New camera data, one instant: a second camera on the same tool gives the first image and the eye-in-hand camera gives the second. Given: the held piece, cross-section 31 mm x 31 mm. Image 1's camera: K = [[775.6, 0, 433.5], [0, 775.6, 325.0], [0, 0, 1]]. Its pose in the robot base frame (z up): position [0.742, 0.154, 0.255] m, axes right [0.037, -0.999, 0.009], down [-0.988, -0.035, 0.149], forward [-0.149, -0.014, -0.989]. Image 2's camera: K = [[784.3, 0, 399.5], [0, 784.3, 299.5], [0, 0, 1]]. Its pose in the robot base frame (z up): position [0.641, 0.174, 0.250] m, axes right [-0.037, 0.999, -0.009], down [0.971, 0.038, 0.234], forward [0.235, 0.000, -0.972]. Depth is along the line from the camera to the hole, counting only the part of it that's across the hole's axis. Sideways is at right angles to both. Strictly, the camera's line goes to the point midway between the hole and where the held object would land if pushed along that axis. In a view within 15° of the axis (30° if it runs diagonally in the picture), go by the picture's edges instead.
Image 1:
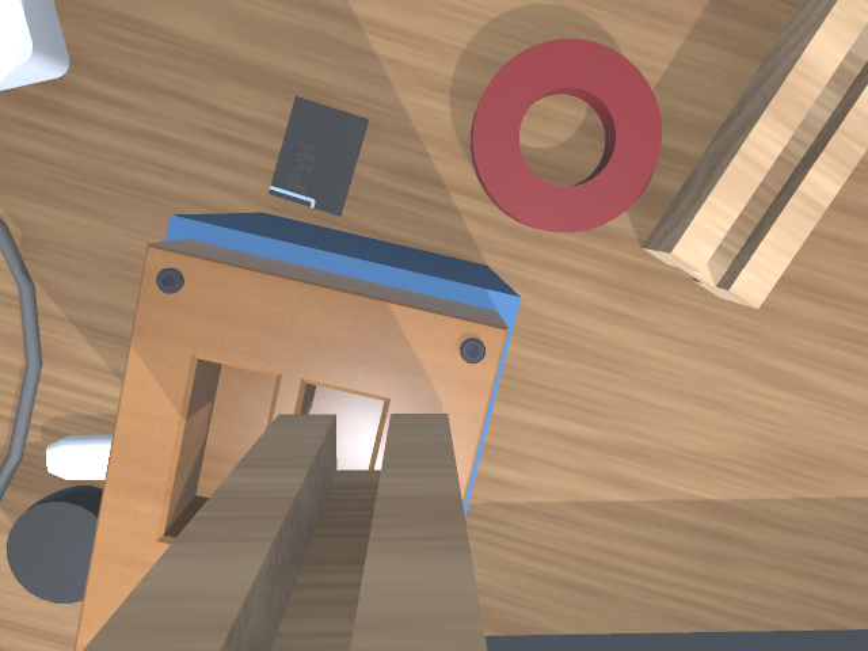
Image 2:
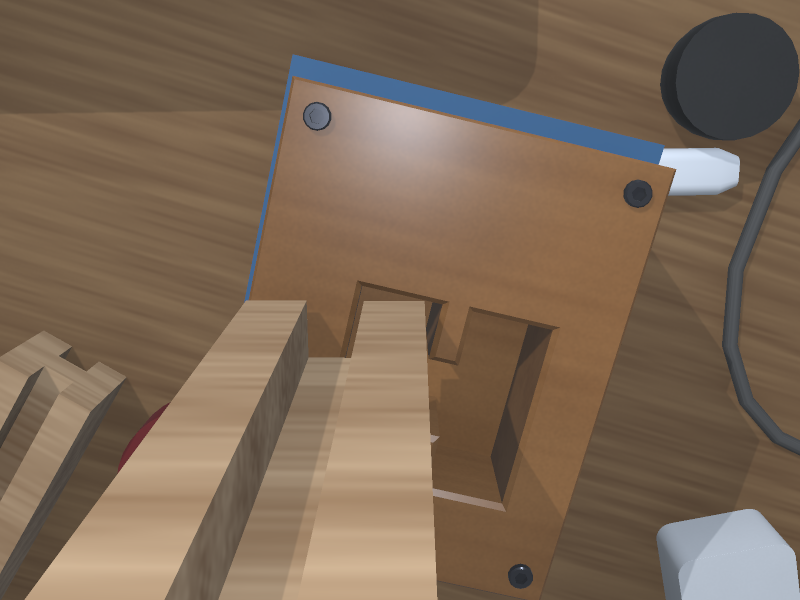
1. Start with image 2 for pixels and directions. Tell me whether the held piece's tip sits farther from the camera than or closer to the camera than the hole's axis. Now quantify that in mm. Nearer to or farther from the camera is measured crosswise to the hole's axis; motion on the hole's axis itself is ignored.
3 mm closer
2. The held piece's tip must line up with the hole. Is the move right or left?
right
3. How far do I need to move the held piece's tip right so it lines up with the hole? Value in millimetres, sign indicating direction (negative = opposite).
18
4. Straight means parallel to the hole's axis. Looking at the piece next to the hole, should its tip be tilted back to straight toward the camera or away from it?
Its tip should be tilted back away from the camera.
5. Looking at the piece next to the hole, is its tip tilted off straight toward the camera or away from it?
Its tip is tilted off toward the camera.
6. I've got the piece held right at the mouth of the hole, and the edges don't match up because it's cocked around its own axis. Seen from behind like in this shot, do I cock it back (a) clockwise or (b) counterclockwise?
a
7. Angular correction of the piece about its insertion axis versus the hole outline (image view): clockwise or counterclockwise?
clockwise
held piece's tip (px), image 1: [364, 496]
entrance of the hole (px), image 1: [271, 470]
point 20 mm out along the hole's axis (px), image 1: [247, 512]
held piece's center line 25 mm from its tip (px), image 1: [352, 549]
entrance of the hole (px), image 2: [434, 400]
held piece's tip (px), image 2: [337, 383]
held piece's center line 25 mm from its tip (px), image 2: [321, 448]
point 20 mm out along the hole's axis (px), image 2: [438, 445]
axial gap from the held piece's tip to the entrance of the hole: 3 mm
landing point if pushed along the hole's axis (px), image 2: [338, 378]
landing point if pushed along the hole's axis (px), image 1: [365, 491]
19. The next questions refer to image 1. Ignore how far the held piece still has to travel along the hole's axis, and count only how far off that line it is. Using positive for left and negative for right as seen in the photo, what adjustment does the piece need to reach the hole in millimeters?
+18 mm
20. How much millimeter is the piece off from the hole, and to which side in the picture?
18 mm to the right
